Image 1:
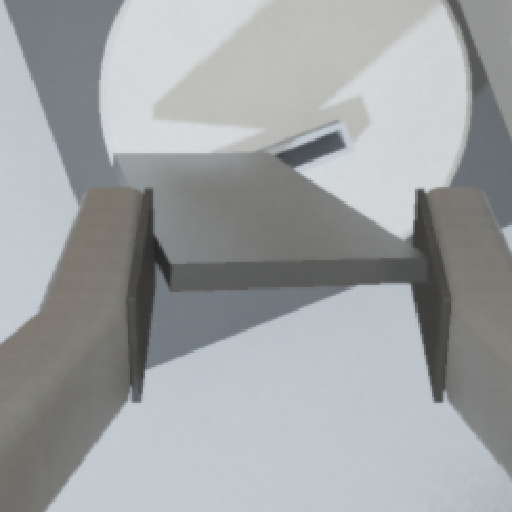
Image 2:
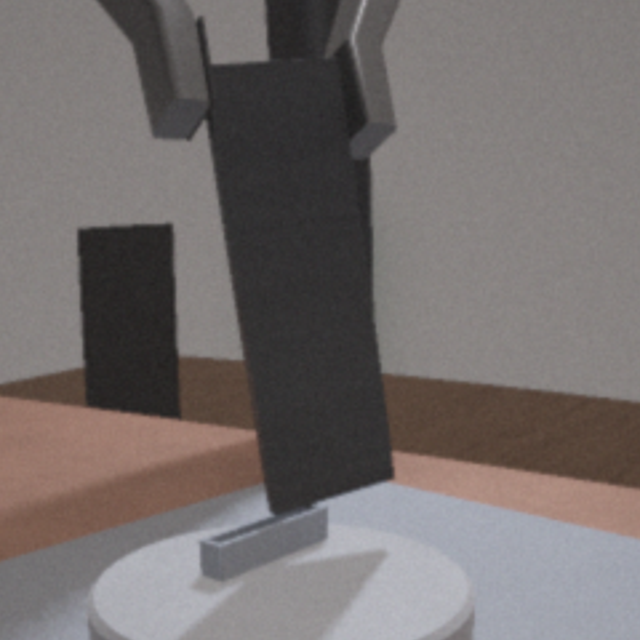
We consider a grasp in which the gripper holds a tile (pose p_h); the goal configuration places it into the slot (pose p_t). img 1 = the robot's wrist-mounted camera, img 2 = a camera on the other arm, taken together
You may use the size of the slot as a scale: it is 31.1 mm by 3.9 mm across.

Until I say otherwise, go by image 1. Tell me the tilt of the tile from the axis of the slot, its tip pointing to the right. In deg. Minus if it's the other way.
-7

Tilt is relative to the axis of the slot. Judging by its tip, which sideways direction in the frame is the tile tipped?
Left

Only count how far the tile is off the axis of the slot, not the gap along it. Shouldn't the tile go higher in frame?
No

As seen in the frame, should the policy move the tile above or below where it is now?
Below

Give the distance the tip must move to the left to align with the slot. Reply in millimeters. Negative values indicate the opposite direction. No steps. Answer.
-15.7

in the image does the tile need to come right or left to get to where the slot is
right

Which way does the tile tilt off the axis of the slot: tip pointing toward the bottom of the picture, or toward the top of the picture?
up

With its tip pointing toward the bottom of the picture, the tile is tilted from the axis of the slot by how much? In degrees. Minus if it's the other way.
-3

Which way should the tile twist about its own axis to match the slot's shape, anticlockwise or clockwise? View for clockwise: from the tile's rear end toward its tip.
anticlockwise

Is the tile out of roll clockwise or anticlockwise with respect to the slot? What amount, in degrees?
21° clockwise
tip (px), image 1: [191, 160]
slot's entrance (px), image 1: [270, 166]
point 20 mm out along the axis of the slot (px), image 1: [280, 176]
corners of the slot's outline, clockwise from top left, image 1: [193, 185], [340, 128], [347, 147], [200, 204]
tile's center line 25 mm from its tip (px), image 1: [211, 180]
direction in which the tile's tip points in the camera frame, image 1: [-0.19, 0.02, 0.98]
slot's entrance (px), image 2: [266, 522]
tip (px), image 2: [334, 495]
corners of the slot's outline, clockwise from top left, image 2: [206, 539], [307, 503], [320, 506], [220, 543]
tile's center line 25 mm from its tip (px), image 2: [317, 382]
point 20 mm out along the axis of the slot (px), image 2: [263, 429]
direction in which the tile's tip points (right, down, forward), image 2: [0.14, 0.94, 0.29]
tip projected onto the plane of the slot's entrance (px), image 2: [334, 512]
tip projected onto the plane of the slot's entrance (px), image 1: [191, 159]

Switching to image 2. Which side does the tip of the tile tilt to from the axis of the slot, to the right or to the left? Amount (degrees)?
8° right
